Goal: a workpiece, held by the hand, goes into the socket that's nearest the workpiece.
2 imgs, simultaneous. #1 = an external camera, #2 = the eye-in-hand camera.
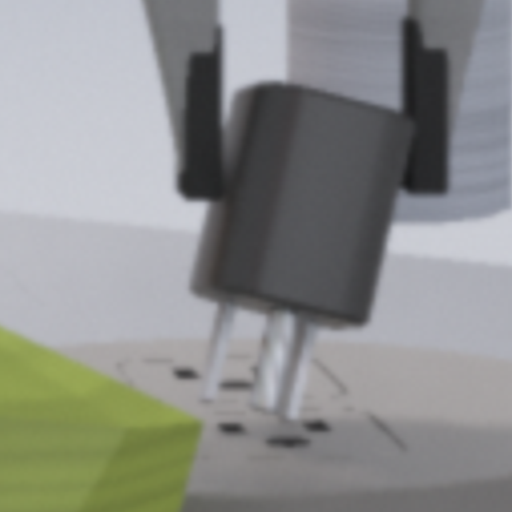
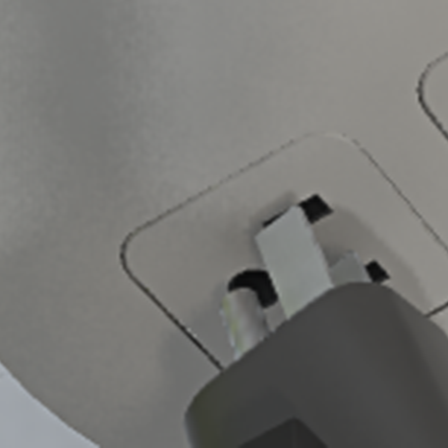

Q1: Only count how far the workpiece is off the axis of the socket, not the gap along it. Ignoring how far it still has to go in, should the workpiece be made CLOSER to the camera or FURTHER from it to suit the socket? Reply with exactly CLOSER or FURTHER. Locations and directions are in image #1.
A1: FURTHER

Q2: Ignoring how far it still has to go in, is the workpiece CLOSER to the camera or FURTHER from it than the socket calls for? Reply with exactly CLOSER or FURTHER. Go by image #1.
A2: CLOSER

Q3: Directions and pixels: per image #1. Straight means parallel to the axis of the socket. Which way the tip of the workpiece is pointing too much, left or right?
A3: It points too much to the left.

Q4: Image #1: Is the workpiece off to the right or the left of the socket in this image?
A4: The left

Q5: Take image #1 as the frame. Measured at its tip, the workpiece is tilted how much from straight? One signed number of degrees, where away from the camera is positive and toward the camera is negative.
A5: -14.4°
